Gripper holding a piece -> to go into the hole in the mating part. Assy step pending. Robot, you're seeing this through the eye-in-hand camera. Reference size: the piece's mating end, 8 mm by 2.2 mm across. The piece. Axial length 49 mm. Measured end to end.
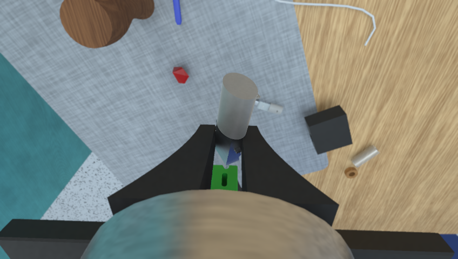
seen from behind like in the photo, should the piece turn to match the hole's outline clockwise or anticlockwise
clockwise
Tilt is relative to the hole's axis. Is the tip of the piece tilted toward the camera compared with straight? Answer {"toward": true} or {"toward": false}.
{"toward": false}
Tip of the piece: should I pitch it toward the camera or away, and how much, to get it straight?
Toward, 3°
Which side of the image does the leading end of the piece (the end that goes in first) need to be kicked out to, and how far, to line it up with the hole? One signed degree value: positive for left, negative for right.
-7°
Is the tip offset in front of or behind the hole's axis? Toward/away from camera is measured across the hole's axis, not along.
in front
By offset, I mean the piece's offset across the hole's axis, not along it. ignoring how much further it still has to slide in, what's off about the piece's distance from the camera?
it's too close
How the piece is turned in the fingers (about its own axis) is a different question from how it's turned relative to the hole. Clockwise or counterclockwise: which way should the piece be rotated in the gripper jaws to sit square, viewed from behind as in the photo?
Clockwise
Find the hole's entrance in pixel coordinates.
(224, 179)
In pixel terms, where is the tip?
(223, 162)
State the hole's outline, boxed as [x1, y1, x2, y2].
[221, 172, 227, 186]
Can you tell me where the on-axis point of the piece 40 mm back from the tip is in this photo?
(235, 105)
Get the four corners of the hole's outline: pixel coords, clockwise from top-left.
(222, 172), (227, 173), (226, 186), (221, 186)
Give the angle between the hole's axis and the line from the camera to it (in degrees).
32 degrees
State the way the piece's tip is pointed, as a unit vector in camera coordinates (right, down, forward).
[-0.14, 0.65, 0.75]
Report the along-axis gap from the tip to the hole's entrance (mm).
21.1 mm
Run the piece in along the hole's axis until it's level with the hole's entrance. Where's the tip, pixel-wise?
(223, 184)
